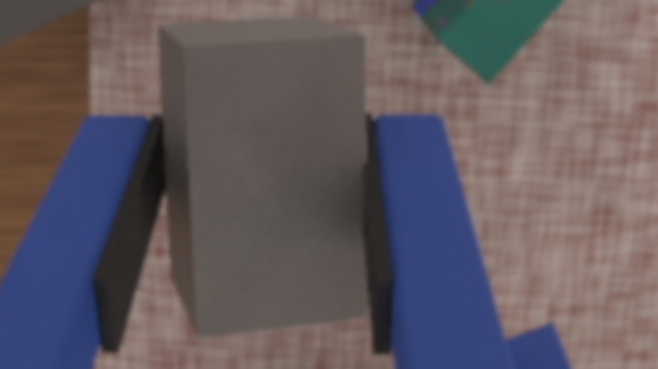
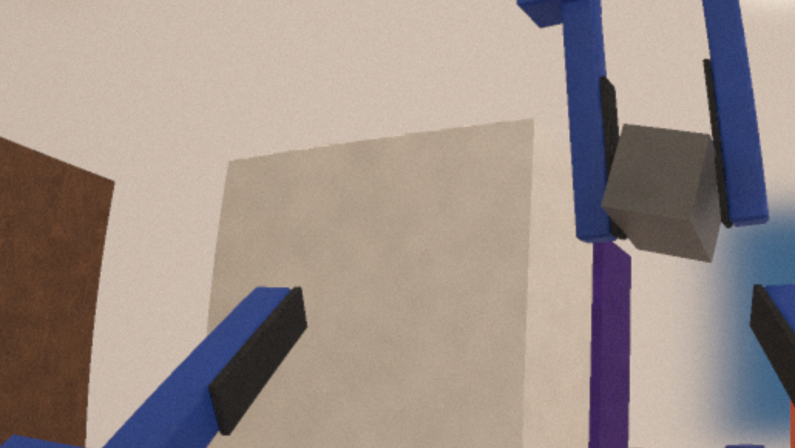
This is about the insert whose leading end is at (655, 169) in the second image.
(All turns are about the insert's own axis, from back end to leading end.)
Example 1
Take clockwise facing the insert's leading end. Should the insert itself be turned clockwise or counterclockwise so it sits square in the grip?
Counterclockwise
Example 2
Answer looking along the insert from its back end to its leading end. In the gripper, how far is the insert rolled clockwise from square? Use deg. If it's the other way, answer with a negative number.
-16
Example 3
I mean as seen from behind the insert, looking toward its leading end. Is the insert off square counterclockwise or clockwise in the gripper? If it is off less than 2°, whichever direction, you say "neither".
Counterclockwise
